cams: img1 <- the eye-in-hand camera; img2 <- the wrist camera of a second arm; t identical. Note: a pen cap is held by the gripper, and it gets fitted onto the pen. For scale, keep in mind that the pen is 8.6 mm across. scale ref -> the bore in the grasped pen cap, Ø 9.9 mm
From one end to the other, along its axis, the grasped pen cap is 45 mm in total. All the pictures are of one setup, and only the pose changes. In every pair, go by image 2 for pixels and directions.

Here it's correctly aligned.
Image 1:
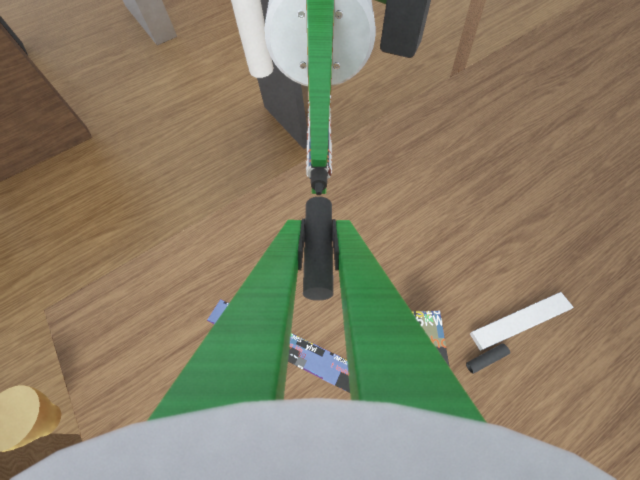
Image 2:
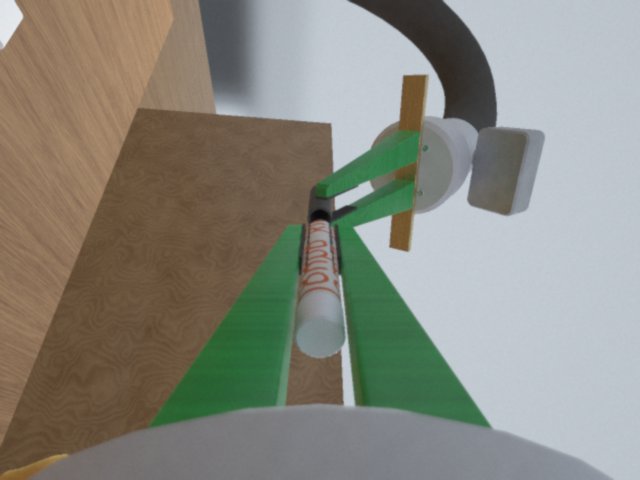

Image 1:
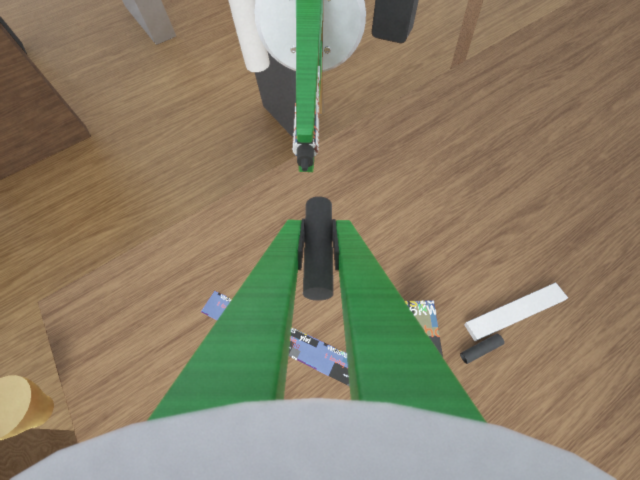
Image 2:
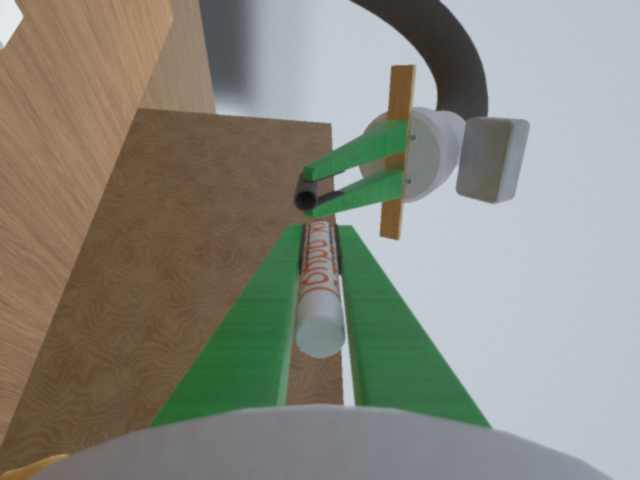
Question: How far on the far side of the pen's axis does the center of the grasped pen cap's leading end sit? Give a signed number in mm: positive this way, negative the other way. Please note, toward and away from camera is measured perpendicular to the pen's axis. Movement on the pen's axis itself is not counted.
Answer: -6.2
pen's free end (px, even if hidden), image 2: [319, 223]
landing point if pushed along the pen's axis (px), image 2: [304, 209]
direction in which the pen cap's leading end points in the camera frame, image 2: [0.00, 0.38, -0.92]
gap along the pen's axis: 15.0 mm

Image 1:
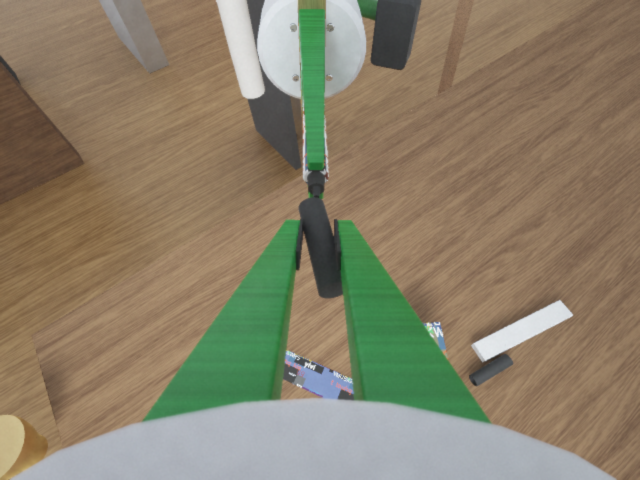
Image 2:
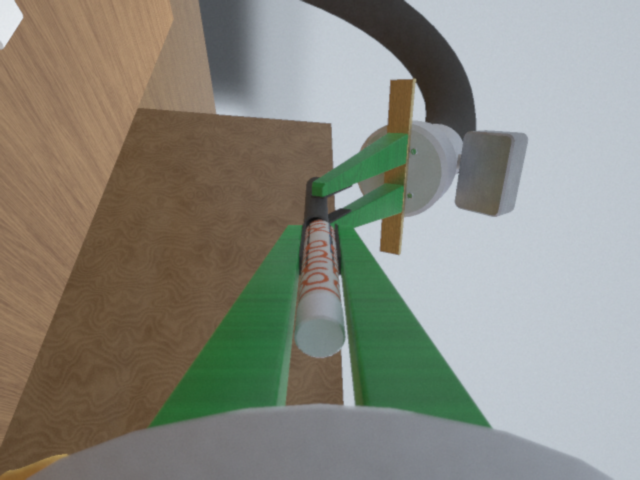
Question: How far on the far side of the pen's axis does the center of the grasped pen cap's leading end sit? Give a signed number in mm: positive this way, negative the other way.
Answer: 2.6
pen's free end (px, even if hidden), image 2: [319, 223]
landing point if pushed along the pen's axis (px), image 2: [315, 228]
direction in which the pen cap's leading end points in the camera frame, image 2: [0.00, 0.54, -0.84]
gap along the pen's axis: 3.7 mm

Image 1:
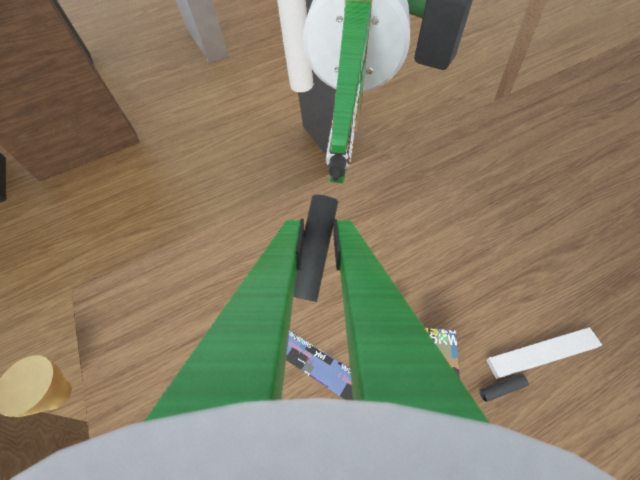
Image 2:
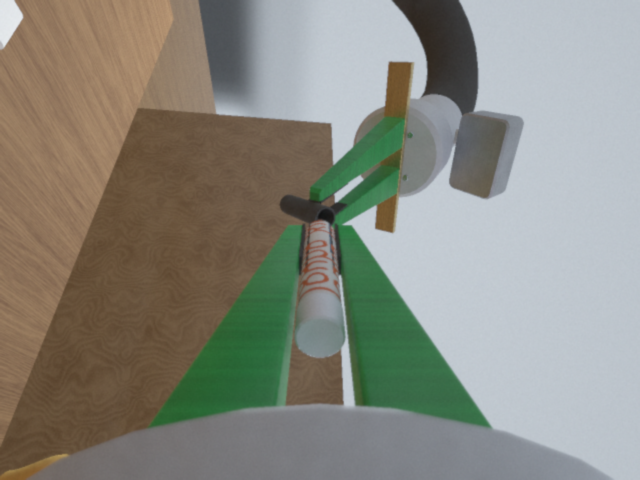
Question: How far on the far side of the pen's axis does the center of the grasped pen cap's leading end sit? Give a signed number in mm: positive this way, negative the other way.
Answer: 3.0
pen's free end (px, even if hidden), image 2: [319, 223]
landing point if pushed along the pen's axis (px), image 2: [326, 229]
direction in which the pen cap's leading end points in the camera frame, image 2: [0.49, 0.24, -0.84]
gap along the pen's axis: 16.1 mm
